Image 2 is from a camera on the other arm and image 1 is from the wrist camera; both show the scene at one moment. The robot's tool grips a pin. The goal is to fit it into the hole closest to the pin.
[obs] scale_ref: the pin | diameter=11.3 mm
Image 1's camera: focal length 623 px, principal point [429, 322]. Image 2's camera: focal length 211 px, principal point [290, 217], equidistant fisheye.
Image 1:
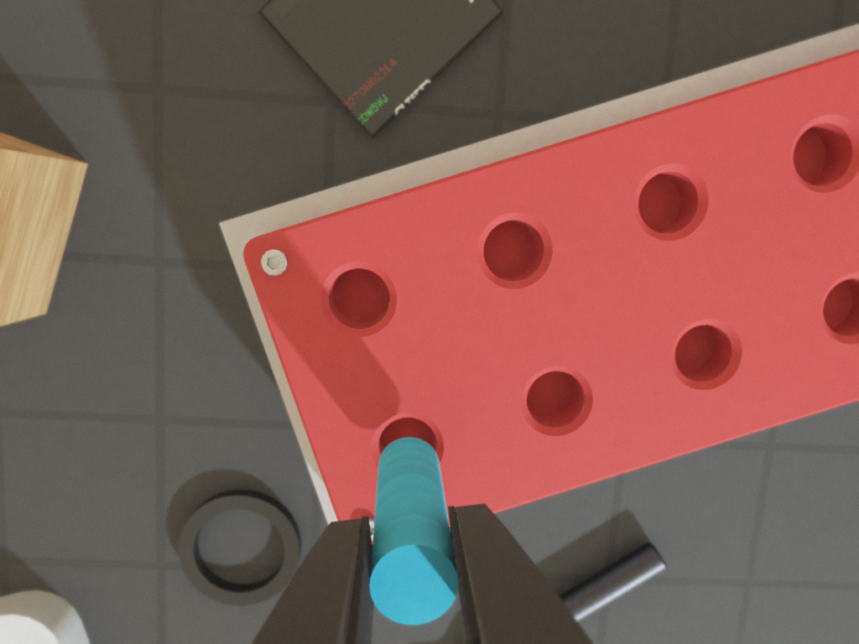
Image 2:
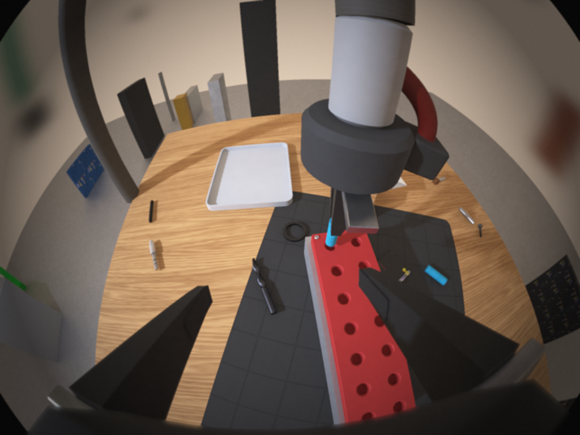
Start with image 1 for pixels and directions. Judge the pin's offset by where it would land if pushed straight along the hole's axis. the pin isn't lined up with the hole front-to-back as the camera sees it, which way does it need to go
forward, toward the camera
